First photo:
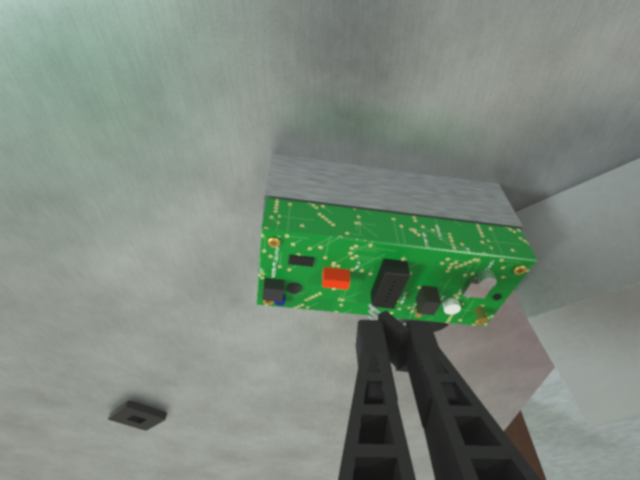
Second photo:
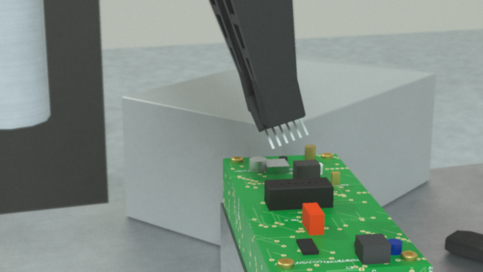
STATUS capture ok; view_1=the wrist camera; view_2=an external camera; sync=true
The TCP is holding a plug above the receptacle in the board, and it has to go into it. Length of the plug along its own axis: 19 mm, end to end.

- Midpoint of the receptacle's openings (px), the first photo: x=390, y=292
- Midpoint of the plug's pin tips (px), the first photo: x=369, y=318
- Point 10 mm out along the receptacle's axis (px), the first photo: x=393, y=311
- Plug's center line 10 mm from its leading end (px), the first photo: x=386, y=334
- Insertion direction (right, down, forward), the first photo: [0.00, -0.69, 0.73]
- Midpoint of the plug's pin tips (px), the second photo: x=290, y=142
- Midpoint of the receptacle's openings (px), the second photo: x=298, y=182
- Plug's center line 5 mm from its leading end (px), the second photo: x=284, y=128
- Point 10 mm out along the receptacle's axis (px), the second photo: x=299, y=155
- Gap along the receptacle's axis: 18.7 mm
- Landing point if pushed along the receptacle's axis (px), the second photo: x=289, y=195
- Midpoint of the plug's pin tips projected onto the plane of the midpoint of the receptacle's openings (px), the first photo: x=365, y=280
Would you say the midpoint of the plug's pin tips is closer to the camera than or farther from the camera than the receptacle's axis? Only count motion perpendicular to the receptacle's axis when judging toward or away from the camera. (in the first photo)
Closer
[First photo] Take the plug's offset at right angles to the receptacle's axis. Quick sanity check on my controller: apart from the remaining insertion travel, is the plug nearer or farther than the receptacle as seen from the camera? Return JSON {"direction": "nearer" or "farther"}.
{"direction": "nearer"}
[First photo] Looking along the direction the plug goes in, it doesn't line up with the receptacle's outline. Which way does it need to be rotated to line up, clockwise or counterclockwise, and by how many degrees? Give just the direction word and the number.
clockwise 7
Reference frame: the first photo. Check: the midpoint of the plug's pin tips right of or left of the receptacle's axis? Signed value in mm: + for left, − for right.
9.5
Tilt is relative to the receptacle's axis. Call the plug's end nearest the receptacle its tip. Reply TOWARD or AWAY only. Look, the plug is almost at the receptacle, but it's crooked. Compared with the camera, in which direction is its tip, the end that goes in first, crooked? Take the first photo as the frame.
AWAY
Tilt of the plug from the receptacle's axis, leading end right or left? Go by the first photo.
Left
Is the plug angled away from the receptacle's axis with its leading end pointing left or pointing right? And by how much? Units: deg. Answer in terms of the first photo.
32° left
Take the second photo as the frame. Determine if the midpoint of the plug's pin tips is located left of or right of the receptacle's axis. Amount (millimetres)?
3.1 mm left
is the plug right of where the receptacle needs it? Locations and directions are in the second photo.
no
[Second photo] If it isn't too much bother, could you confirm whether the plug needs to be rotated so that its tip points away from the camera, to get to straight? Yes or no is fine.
Yes
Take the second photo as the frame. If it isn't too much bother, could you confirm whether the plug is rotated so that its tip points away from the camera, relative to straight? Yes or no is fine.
No
